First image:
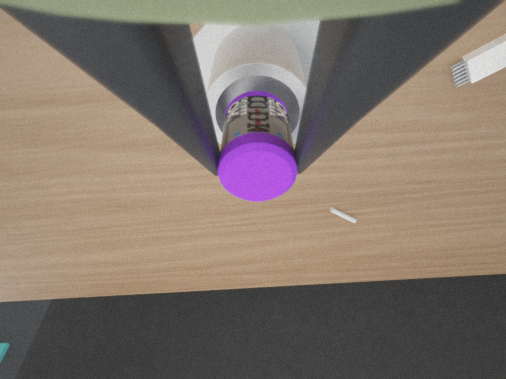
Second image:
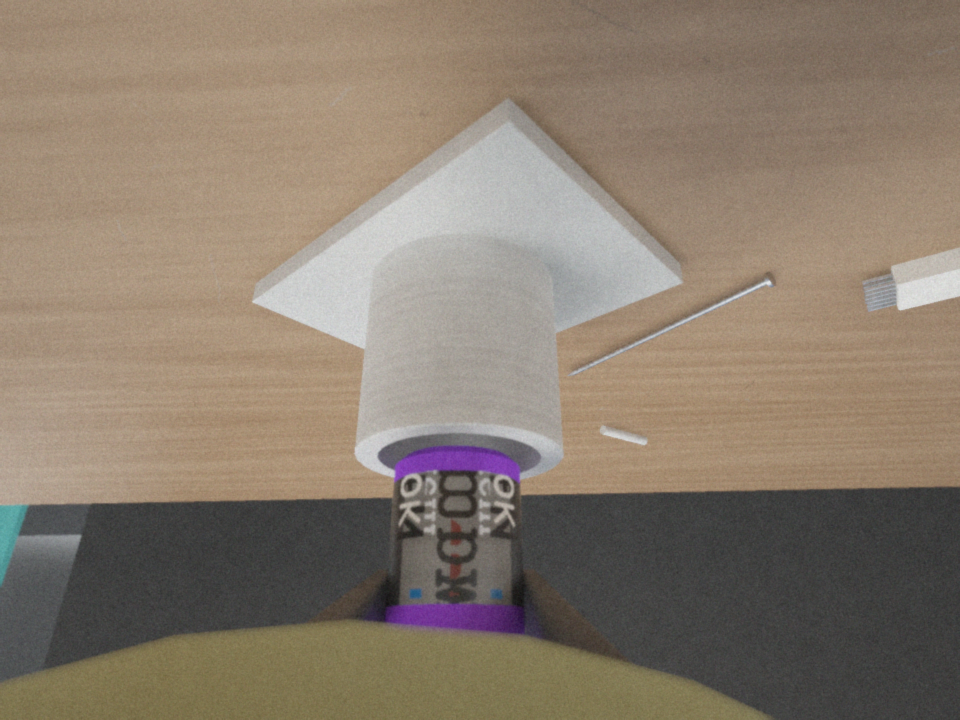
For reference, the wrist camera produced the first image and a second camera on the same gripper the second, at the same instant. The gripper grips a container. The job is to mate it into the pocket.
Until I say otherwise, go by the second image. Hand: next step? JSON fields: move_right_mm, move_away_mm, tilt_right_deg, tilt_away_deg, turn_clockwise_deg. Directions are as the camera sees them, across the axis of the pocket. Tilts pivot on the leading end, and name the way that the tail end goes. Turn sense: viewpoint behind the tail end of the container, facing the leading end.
{"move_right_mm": 0.4, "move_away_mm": -1.2, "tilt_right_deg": 0, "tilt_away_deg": 0, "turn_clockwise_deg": 0}
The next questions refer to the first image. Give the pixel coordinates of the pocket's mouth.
(257, 115)
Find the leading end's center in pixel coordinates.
(256, 118)
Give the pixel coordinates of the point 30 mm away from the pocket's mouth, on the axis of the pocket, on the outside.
(258, 157)
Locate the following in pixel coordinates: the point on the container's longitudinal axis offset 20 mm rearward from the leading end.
(257, 144)
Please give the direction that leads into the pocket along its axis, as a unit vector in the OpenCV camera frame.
[0.00, -0.71, 0.70]
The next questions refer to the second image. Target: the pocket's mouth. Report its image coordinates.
(459, 459)
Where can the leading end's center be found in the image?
(457, 461)
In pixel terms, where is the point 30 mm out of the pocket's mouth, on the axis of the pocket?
(457, 595)
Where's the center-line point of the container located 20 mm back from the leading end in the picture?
(456, 548)
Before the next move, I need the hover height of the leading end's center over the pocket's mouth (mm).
0.2
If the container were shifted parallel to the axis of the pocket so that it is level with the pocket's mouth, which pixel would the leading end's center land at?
(457, 461)
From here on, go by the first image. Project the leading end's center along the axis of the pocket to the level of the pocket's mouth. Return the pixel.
(256, 118)
